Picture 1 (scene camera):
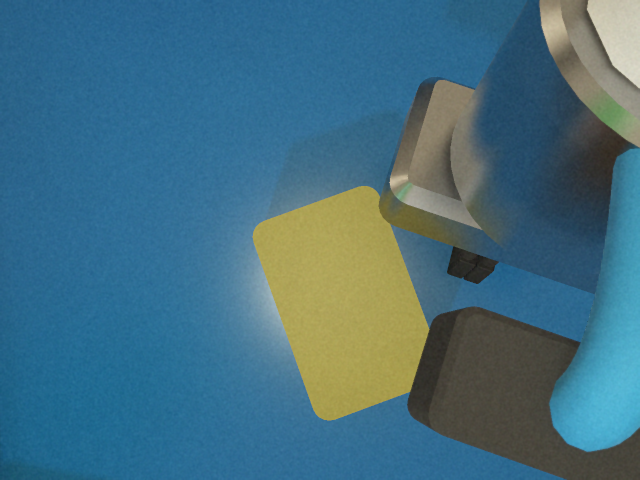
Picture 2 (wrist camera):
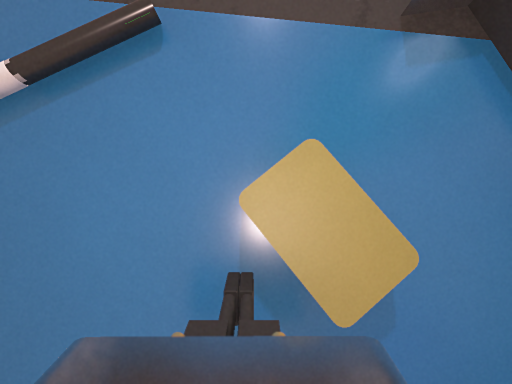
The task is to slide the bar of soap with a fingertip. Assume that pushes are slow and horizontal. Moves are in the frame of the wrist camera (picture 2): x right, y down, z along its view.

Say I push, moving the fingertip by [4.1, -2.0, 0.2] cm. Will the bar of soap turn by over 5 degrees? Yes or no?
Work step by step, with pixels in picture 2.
The push goes from [240, 287] to [308, 252].
In picture 2, it goes mostly right.
The center of mass is at [320, 227].
The push's line passes below the center of mass.
Pushing right, below the center of mass, turns it counterclockwise.
Answer: Yes
